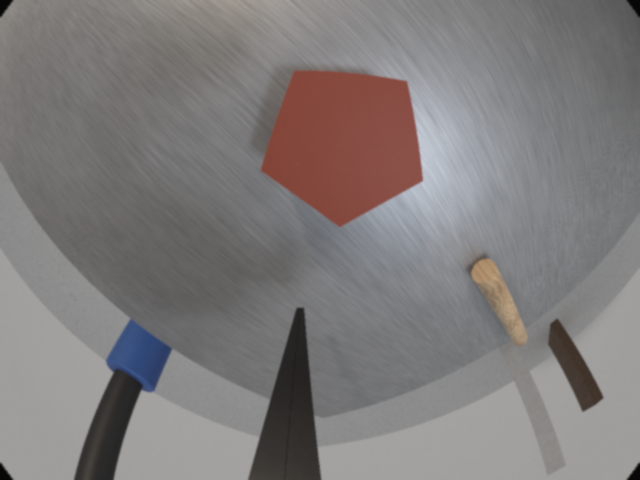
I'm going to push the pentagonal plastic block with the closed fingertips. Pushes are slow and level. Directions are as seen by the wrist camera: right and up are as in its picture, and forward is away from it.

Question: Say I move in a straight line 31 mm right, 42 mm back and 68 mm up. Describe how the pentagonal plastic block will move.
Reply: It slides, and turns counterclockwise by about 20° (seen from above).

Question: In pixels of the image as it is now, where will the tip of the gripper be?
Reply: (373, 162)

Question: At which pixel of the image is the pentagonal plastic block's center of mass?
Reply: (343, 141)
